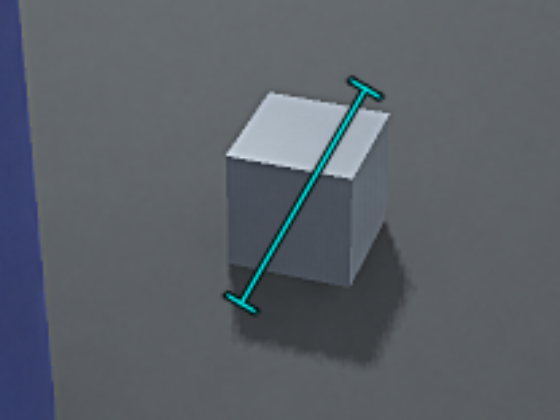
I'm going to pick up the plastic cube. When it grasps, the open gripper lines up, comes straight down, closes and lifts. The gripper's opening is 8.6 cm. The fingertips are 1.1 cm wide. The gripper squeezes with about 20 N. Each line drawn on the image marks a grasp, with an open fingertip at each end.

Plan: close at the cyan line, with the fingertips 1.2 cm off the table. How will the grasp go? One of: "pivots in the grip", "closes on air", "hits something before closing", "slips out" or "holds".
holds
